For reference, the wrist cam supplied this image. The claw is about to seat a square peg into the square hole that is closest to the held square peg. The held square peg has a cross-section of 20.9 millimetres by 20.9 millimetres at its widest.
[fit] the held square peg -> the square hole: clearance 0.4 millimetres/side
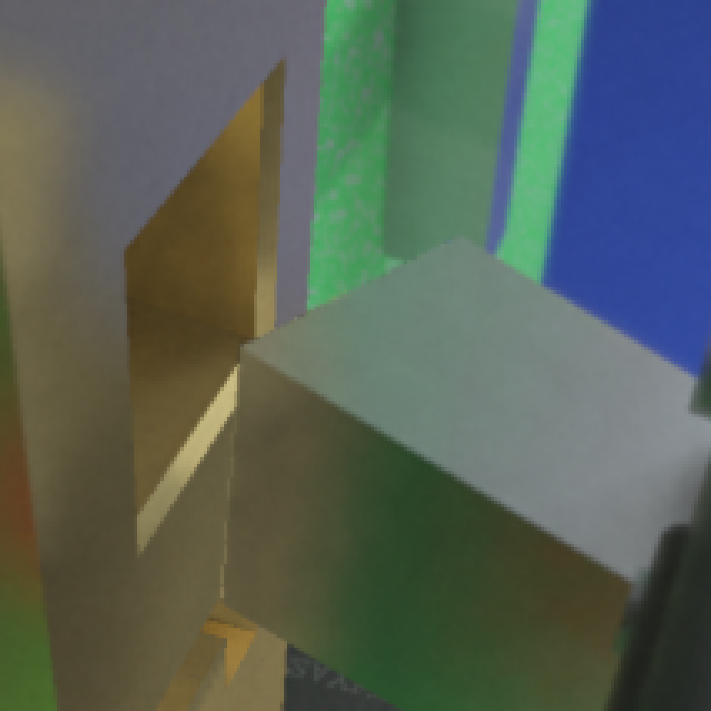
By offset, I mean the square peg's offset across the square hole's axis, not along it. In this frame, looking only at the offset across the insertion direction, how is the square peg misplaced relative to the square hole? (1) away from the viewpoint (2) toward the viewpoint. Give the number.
1

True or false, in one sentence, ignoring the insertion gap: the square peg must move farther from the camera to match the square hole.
False, it must not move farther from the camera.

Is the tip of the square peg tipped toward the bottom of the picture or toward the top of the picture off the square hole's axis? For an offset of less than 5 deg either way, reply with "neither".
up

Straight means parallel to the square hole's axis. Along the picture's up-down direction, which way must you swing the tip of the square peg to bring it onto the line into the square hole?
Downward

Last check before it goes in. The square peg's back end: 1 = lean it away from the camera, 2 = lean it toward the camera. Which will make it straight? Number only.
1

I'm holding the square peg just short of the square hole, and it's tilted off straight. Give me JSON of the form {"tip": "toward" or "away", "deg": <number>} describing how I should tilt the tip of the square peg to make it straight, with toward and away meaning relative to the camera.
{"tip": "toward", "deg": 15}

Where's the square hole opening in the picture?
x=211, y=307

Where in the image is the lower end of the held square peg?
x=336, y=413

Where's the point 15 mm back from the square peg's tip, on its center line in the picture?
x=530, y=529

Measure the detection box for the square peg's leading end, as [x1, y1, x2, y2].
[220, 239, 450, 592]

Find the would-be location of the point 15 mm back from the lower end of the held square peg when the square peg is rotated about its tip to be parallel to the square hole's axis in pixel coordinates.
x=560, y=487

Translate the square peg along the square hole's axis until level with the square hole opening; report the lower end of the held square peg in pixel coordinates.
x=203, y=370
